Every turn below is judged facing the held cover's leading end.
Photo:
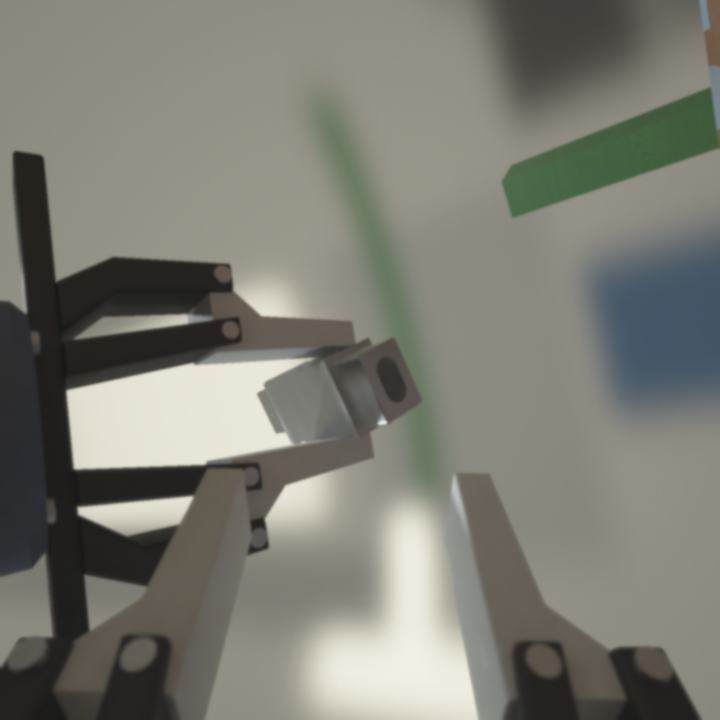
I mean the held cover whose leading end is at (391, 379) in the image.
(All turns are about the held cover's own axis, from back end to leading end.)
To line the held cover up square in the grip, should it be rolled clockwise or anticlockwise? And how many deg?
19° clockwise
